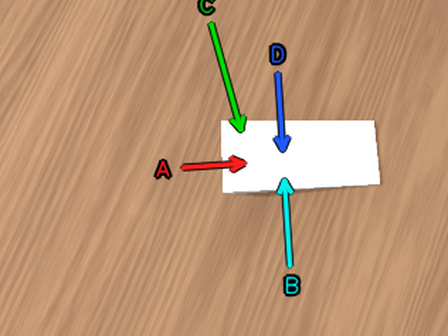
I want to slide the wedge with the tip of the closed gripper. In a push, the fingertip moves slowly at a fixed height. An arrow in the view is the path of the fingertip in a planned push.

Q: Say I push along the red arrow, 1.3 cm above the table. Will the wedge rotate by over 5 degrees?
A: No
